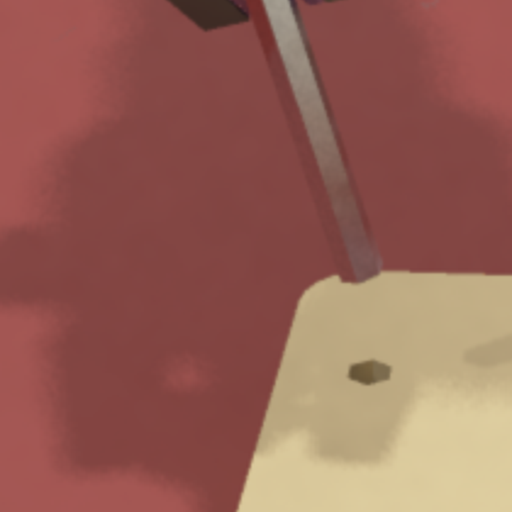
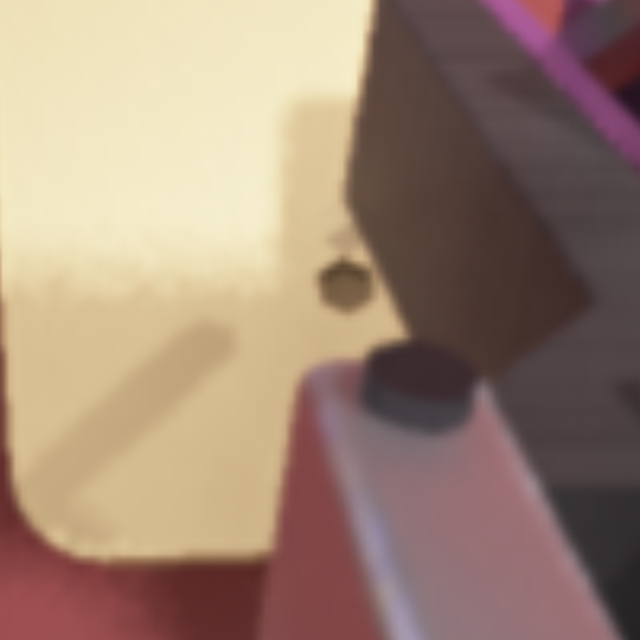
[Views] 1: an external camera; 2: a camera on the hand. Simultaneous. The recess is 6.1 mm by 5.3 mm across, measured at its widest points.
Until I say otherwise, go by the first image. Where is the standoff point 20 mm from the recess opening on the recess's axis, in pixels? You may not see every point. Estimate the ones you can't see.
(365, 229)
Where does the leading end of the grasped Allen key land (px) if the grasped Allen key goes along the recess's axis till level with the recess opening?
(366, 383)
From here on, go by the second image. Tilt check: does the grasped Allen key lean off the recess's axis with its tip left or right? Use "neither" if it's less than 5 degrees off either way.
Left
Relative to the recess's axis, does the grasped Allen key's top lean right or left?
Right
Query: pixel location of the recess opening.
(345, 285)
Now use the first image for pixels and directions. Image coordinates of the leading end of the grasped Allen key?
(362, 275)
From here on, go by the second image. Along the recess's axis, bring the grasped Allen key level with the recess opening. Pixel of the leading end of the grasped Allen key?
(344, 259)
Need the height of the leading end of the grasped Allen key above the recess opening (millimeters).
15.1 mm
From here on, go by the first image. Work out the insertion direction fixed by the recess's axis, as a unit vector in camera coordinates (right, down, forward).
[0.01, 0.93, 0.38]
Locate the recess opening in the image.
(369, 372)
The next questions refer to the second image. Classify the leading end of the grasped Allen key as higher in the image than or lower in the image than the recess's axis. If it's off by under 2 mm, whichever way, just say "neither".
Higher
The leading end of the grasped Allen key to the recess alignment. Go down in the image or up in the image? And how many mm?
Down, 2.6 mm
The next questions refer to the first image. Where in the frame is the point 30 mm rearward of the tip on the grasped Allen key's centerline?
(287, 50)
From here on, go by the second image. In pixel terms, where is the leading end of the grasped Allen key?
(346, 226)
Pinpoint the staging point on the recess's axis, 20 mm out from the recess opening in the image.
(348, 244)
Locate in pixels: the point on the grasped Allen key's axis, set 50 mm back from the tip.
(578, 68)
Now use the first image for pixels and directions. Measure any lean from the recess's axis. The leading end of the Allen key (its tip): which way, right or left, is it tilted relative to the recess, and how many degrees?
Right, 15°
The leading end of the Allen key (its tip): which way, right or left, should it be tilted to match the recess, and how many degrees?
Left, 15°
